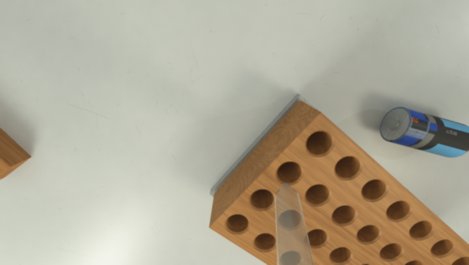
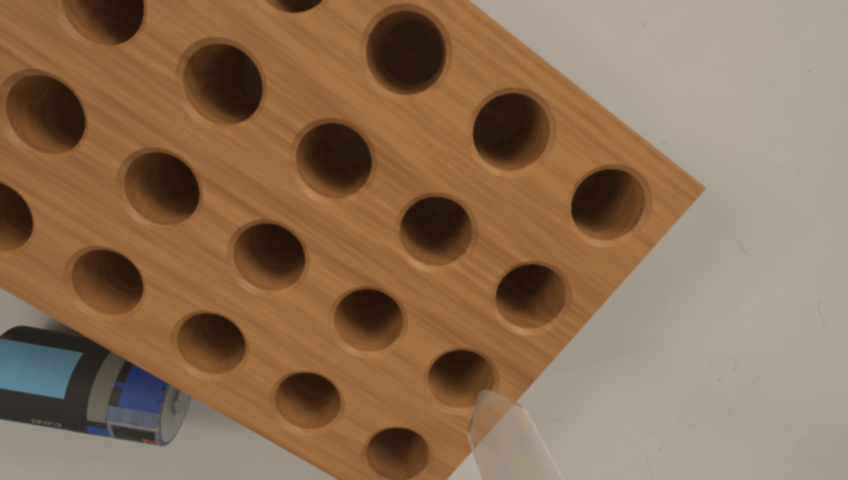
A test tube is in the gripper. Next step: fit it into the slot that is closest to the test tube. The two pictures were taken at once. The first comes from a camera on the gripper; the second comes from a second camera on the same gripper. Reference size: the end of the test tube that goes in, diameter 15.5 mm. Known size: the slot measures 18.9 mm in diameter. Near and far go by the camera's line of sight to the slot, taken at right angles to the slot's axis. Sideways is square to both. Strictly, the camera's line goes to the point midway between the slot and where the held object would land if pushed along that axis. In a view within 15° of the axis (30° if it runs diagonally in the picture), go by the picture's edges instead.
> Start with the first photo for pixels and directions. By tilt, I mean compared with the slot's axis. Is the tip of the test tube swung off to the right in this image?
Yes.

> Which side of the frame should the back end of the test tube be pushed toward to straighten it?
Right

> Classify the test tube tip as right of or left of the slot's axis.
left

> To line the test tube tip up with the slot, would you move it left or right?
right

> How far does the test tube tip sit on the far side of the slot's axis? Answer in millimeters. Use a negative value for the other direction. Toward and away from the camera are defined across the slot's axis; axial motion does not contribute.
0.3

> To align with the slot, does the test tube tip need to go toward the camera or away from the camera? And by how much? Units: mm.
0.3 mm toward
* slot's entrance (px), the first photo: (289, 173)
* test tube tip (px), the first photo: (285, 185)
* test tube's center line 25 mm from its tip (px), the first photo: (288, 208)
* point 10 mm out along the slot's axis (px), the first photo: (293, 180)
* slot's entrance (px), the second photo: (461, 382)
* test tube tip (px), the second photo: (485, 396)
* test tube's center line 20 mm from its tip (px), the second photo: (506, 444)
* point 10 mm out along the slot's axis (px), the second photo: (462, 402)
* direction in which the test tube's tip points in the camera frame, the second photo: [-0.16, -0.30, 0.94]
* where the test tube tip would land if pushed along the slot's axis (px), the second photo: (481, 371)
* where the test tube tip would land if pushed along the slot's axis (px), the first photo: (281, 176)
